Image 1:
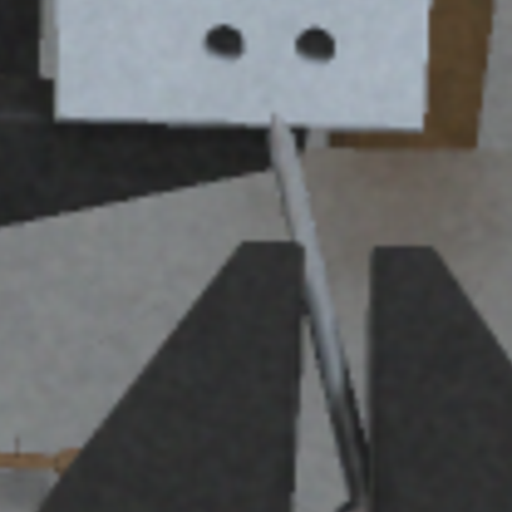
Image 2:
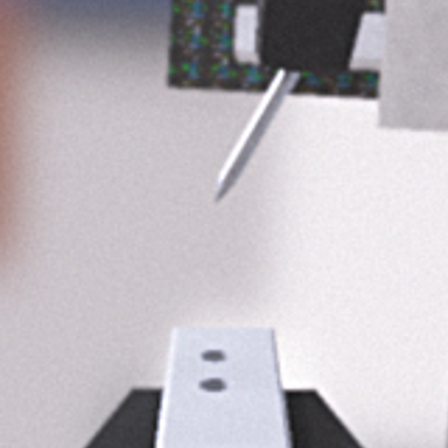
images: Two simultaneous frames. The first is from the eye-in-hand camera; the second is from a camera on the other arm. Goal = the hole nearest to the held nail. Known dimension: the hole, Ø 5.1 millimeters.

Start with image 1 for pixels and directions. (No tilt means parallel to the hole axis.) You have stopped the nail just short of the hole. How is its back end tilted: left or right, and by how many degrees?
Right, 12°
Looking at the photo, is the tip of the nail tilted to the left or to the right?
To the left.
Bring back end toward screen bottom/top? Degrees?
Toward screen top, 31°
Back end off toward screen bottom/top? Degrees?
Toward screen bottom, 31°
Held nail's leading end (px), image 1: (274, 111)
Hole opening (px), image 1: (315, 47)
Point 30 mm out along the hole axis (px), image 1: (309, 118)
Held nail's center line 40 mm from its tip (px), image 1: (347, 430)
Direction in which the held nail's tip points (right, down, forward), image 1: [-0.18, -0.72, 0.67]
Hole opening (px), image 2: (214, 355)
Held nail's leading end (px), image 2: (214, 202)
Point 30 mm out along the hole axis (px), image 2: (214, 182)
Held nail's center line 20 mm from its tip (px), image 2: (279, 90)
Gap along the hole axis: 27.7 mm
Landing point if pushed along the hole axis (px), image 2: (215, 365)
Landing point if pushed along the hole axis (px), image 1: (284, 47)
